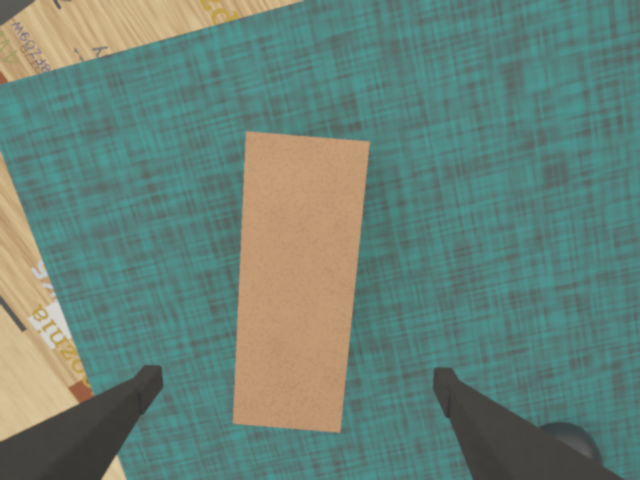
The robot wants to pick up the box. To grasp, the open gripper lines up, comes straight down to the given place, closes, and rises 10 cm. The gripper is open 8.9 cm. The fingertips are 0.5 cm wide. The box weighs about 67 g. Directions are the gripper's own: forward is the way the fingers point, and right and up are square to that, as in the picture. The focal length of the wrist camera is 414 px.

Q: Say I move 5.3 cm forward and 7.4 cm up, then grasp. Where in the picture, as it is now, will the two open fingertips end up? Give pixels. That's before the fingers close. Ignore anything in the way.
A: (200, 150) and (411, 150)

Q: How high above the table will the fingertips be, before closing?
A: 2.5 cm

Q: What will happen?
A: It's held firmly, and lifts cleanly.

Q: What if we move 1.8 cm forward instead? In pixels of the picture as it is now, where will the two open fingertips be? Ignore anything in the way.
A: (181, 351) and (420, 353)

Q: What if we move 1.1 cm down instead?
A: (165, 405) and (431, 407)

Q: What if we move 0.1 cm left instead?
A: (160, 376) and (429, 378)

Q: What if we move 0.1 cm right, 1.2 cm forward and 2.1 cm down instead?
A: (183, 410) and (425, 413)

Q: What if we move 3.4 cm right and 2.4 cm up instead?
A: (262, 307) and (544, 308)

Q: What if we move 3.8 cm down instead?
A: (171, 474) and (427, 478)

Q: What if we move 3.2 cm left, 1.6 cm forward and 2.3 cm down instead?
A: (101, 408) and (335, 410)
